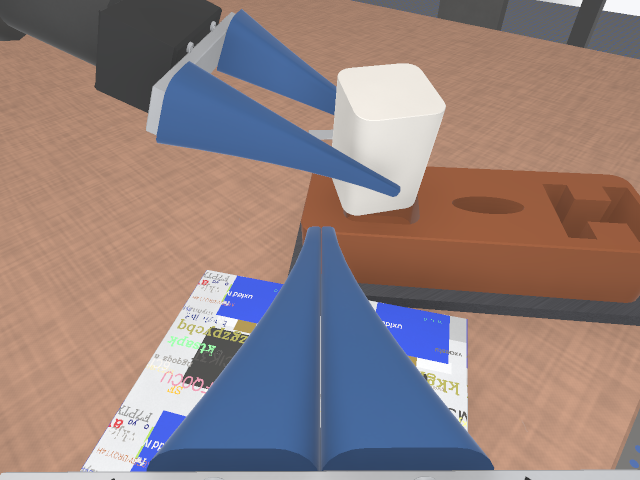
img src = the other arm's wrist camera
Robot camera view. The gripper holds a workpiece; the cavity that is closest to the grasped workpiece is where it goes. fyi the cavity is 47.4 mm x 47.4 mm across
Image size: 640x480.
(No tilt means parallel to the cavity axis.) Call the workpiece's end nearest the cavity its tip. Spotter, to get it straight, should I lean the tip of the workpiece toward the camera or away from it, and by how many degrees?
Toward the camera, 9°
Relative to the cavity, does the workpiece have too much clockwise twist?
No.
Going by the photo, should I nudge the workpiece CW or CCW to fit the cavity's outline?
Nudge it 20° CW.
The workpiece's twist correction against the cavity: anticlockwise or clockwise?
The twist correction is clockwise.
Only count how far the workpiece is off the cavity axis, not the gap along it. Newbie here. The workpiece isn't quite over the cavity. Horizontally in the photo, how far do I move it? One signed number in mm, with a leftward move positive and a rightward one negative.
-7.2 mm
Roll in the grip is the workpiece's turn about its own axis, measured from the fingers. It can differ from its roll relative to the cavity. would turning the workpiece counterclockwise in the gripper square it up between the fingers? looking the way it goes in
no
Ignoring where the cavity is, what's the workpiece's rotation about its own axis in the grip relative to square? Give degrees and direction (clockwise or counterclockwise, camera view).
21° counterclockwise
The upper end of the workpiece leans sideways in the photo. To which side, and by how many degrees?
Right, 5°
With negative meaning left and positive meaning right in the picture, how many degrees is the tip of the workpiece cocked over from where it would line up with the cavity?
-5°
